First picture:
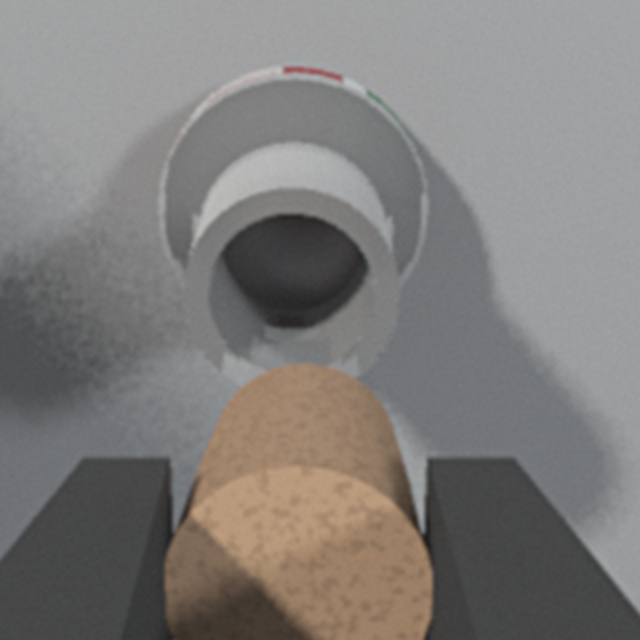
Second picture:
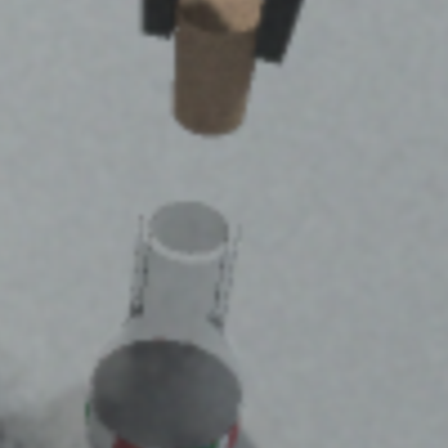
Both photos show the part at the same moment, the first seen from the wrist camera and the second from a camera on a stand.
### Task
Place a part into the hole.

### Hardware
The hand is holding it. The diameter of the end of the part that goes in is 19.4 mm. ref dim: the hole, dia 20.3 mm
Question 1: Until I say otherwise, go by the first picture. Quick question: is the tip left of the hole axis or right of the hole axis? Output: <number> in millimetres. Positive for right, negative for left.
1

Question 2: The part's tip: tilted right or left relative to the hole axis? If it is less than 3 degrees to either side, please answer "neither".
neither

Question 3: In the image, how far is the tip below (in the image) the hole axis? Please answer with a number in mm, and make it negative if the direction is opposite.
5

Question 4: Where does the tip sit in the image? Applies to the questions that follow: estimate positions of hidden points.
[304, 452]

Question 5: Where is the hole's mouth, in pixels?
[291, 294]

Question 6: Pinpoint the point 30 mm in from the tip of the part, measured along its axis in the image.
[298, 584]

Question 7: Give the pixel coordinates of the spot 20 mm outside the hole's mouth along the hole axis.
[290, 338]

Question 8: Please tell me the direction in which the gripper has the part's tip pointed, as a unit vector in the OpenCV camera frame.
[0.02, -0.39, 0.92]

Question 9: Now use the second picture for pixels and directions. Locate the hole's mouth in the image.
[189, 227]

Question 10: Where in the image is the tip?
[208, 113]

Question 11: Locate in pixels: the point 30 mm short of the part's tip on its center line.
[220, 12]

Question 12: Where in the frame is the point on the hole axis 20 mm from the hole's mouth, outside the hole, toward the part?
[198, 168]

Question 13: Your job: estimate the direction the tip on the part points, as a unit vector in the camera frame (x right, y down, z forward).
[-0.02, 0.65, 0.76]

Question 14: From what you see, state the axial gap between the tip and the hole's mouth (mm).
42 mm

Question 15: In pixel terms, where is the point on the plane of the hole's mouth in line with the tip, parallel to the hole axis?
[190, 241]

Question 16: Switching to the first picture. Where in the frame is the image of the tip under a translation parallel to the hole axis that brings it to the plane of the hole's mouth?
[303, 335]

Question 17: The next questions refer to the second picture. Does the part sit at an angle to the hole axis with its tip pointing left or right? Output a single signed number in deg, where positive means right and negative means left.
1

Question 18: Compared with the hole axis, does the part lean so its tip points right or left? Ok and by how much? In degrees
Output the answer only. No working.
Right, 1 degree

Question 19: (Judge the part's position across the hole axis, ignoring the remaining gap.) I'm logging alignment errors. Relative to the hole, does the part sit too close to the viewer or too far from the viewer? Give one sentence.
It sits too close to the viewer.
